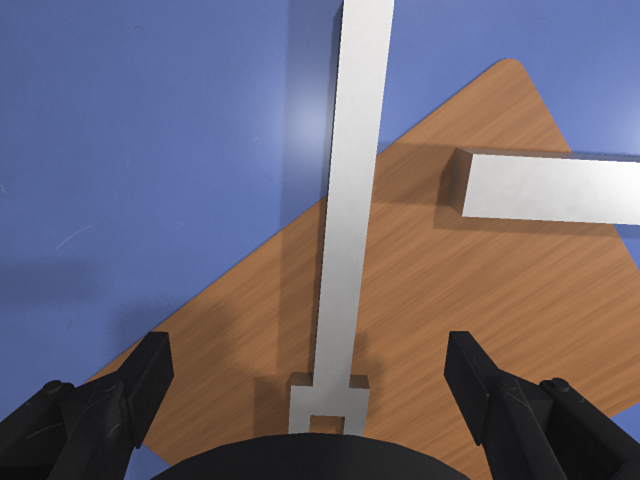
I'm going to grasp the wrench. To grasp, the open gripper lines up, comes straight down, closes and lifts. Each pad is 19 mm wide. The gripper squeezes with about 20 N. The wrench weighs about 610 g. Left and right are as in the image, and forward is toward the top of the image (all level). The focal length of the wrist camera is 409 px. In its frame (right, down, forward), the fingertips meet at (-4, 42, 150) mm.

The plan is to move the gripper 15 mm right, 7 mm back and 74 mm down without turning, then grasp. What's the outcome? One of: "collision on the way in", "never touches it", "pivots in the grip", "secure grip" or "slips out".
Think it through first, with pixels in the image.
Open fingertips: (245, 281) and (430, 281)
Their height above the table: 8 mm
Way in: clear.
The fingers overlap it by 5 mm from their tips.
Width at the pads: 21 mm
Once gripped, the pads press on it head-on.
Weight: about 610 g
Center of mass: (340, 280), 1 mm horizontally from the middle of where it's gripped
The pads can hold that.
Answer: secure grip

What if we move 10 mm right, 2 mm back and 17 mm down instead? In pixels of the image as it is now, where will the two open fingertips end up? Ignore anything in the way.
(210, 332) and (457, 332)

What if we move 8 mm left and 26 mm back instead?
(158, 411) and (418, 409)

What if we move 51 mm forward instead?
(152, 221) and (462, 223)

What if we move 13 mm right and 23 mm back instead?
(212, 404) and (472, 403)

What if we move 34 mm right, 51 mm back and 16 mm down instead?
(273, 429) and (497, 427)

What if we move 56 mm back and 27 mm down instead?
(204, 419) and (416, 417)

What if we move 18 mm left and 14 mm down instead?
(136, 333) and (389, 332)
